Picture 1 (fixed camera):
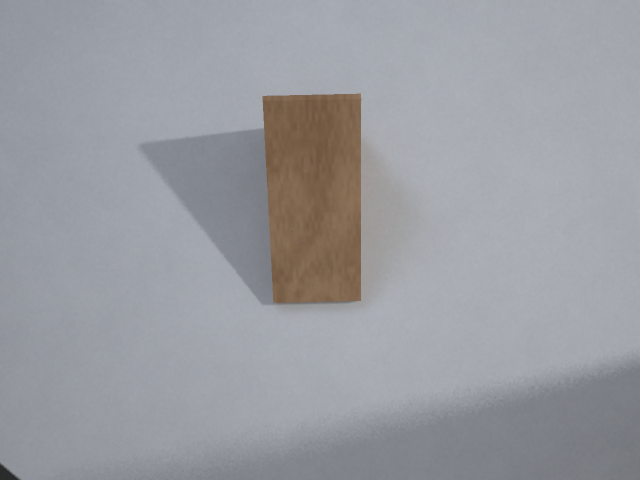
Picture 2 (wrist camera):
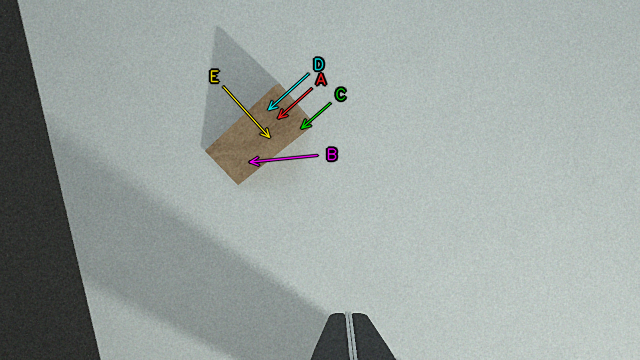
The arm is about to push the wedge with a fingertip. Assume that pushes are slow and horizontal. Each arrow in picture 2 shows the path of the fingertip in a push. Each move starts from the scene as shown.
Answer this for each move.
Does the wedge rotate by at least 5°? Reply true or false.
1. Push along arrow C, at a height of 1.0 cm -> true
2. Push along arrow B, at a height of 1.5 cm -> true
